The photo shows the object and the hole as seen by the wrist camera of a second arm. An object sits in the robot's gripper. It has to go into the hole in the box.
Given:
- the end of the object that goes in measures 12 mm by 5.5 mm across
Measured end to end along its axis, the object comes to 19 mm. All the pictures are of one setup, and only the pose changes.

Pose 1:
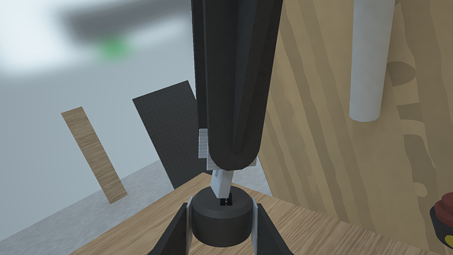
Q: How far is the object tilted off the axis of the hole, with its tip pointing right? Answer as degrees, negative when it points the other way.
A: -10
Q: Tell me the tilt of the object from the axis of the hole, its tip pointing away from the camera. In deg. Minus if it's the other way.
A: 1
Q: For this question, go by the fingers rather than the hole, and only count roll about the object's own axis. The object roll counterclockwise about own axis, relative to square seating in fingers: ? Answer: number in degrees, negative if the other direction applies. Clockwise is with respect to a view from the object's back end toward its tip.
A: 0

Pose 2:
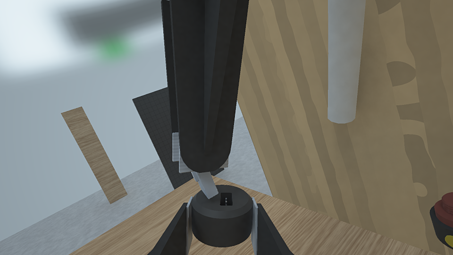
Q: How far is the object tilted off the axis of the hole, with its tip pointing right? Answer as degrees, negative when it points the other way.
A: 20
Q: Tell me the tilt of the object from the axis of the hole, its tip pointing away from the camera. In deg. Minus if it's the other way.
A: 6
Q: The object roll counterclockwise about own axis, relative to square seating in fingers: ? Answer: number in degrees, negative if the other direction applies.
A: 1
